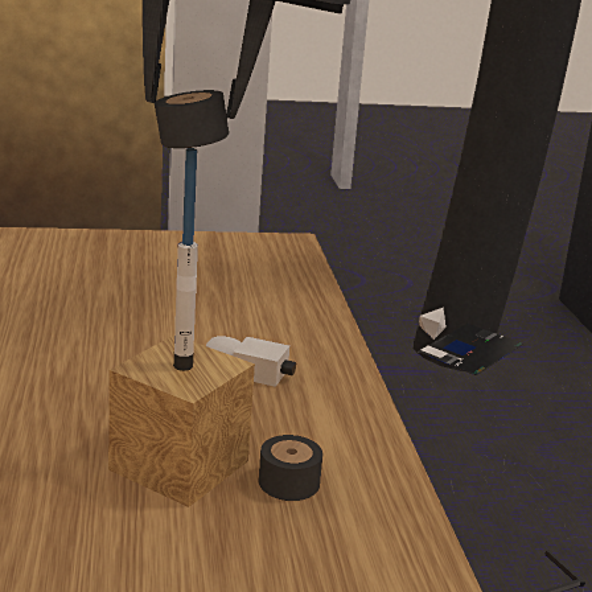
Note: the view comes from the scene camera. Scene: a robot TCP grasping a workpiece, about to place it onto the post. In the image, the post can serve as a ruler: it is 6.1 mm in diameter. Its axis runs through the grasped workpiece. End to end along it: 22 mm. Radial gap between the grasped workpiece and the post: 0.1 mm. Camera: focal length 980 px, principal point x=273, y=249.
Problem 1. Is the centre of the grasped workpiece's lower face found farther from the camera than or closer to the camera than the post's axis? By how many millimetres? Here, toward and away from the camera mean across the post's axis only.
Can't tell exactly from this view: somewhere between 4.0 mm closer and 8.0 mm farther. A closer look or another angle would help.
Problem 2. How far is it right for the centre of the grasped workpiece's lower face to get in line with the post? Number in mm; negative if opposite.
-1.8
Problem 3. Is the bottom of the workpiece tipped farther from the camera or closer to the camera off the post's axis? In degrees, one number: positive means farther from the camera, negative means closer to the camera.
-1
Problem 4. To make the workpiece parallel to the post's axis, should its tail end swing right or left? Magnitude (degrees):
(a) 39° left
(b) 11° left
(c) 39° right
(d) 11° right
d
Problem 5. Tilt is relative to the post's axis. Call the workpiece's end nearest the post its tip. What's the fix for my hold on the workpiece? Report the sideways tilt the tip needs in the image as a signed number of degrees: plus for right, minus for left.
-11°
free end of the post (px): x=191, y=149
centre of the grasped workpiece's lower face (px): x=195, y=139
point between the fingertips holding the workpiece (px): x=190, y=109
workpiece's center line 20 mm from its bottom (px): x=189, y=101
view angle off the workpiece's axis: 77°
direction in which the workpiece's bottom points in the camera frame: [0.13, 0.93, 0.35]
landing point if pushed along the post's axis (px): x=194, y=149
